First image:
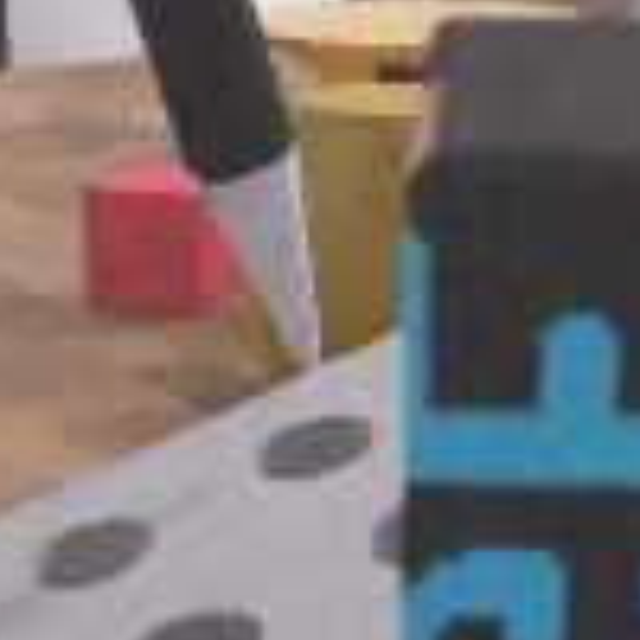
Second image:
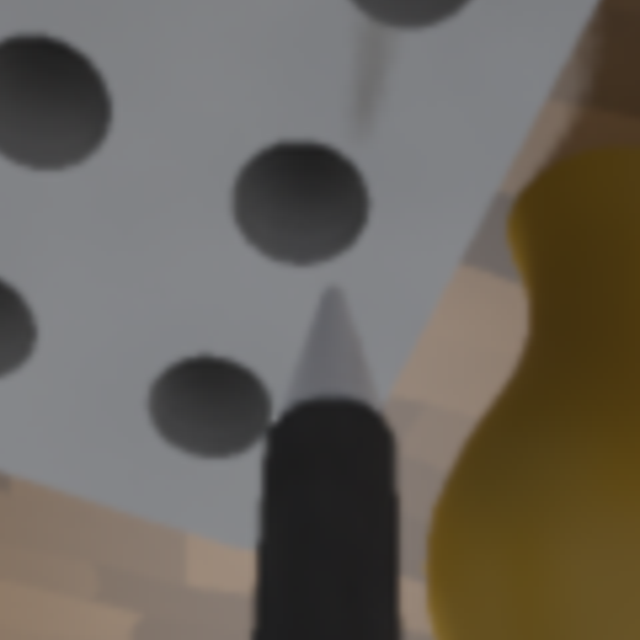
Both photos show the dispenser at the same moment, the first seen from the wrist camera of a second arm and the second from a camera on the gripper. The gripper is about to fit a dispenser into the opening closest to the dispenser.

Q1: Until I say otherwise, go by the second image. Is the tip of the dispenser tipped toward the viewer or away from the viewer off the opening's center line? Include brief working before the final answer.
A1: If it were straight, the dispenser would be seen about 33° from end-on
It's seen about 32° from end-on
Its back end leans 33 - 32 = 1° toward the viewer, so its tip points away from the viewer
So: away

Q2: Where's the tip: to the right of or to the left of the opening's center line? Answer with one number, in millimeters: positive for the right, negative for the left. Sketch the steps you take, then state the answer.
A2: Tip at (333, 295), opening at (300, 204)
Gap along the axis ≈ 4.7 mm
Pushed straight in, it lands at (335, 262)
Its miss has a component of 37.8 px to the right
Scale that way ≈ 12.35 px/mm
Offset = 37.8 / 12.35 = 3.1 mm
So: 3.1

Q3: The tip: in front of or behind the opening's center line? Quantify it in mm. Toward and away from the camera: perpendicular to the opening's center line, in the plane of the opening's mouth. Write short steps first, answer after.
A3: The second image: tip at (333, 295), opening at (300, 204)
The first image: tip at (312, 368), opening at (312, 447)
Let g be the gap along the axis, d the offset away from the second image's camera, and s the offset to the right in the second image
s ≈ 3.1 mm
In the second image it looks 6.7 mm out along the axis: 0.51 g + 0.86 d - 0.02 s = 6.7
In the first image it looks 6.7 mm out along the axis: 0.9 g + 0.28 d + 0.34 s = 6.7
Solving: g = 4.7 mm, d = 5.1 mm
So: behind, 5.1 mm

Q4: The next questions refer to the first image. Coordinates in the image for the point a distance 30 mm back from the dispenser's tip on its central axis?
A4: (208, 52)

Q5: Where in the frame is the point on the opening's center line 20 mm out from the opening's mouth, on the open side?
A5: (249, 238)

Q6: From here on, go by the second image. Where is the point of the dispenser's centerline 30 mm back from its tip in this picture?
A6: (328, 530)

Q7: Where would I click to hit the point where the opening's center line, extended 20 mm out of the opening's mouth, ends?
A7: (290, 351)

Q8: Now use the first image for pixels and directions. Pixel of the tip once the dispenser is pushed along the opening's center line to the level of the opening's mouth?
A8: (326, 414)

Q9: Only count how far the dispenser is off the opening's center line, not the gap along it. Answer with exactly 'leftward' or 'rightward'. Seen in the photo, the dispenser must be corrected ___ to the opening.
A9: leftward

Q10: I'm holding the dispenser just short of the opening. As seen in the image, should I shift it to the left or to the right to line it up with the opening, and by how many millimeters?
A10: To the left, 1.9 mm
